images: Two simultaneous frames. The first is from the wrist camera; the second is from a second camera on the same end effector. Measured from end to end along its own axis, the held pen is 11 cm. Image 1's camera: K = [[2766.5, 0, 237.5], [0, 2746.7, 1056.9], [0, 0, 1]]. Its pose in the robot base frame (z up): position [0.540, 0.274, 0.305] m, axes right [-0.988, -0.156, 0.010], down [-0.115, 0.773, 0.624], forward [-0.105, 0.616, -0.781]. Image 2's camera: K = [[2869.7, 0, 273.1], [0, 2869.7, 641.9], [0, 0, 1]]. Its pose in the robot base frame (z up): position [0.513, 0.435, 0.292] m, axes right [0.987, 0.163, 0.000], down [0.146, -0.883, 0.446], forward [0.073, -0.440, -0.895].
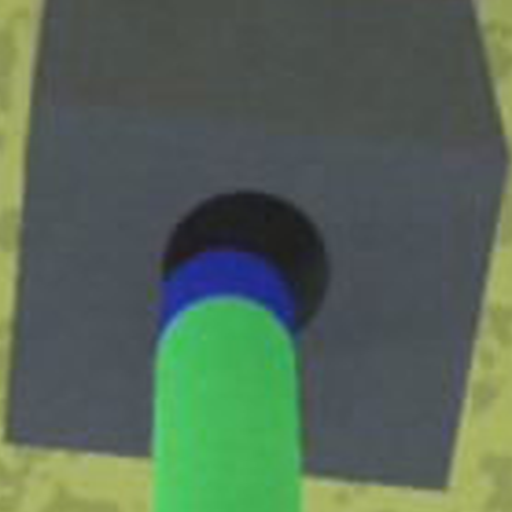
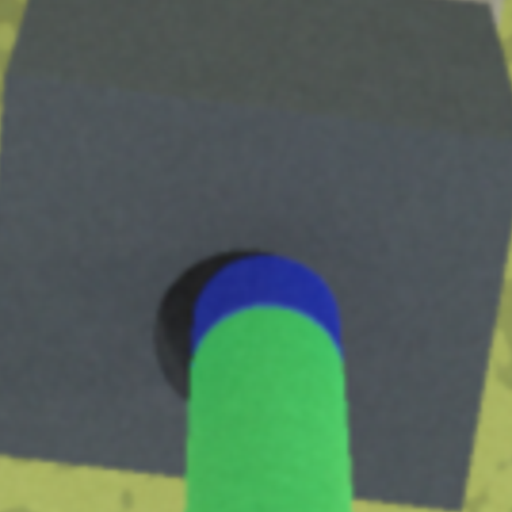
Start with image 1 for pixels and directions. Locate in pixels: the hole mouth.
[245, 272]

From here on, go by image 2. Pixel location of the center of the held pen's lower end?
[266, 319]

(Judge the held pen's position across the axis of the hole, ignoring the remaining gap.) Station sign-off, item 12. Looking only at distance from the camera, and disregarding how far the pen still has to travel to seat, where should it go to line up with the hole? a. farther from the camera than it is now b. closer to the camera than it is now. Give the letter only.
a

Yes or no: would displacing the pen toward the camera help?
No

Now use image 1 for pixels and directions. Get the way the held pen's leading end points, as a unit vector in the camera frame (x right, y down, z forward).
[0.00, -0.60, 0.80]

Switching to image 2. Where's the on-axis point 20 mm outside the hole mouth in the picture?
[242, 440]

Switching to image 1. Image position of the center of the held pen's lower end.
[225, 308]

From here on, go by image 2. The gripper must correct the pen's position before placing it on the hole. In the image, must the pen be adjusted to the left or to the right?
To the left

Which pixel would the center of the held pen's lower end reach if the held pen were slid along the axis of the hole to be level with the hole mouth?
[266, 309]

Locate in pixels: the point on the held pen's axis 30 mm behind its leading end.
[268, 494]

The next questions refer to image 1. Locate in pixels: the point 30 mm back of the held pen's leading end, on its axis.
[226, 469]

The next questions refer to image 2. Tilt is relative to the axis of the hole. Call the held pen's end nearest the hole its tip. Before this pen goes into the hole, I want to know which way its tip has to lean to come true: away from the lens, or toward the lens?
Away from the lens

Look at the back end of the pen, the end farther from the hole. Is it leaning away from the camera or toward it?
Away

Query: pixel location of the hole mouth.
[244, 337]

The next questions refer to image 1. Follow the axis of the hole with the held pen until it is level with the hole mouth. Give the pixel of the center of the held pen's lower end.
[225, 298]

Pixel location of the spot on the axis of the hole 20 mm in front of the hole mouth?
[248, 379]
